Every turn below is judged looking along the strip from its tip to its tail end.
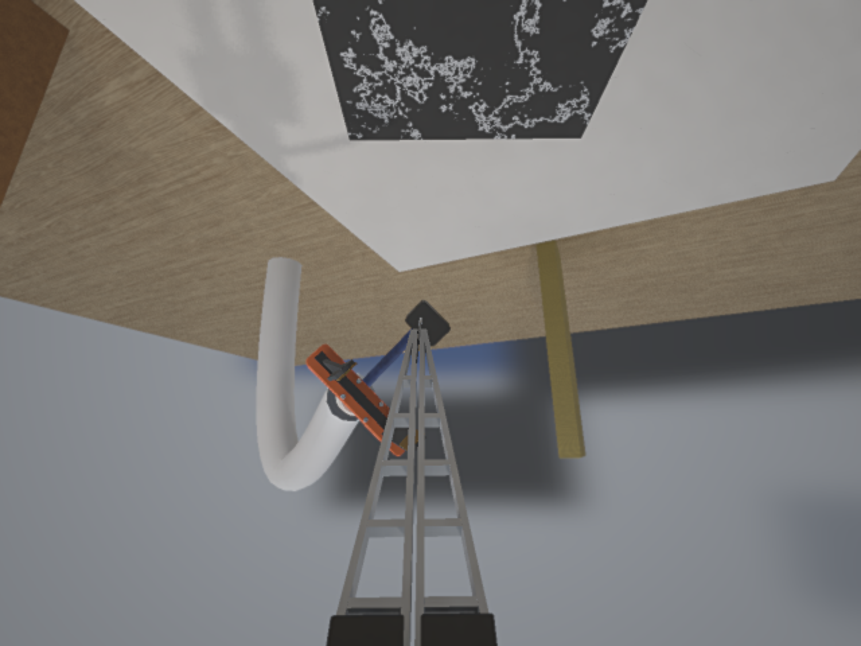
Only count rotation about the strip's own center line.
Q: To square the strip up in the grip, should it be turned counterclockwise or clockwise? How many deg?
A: clockwise, 7°
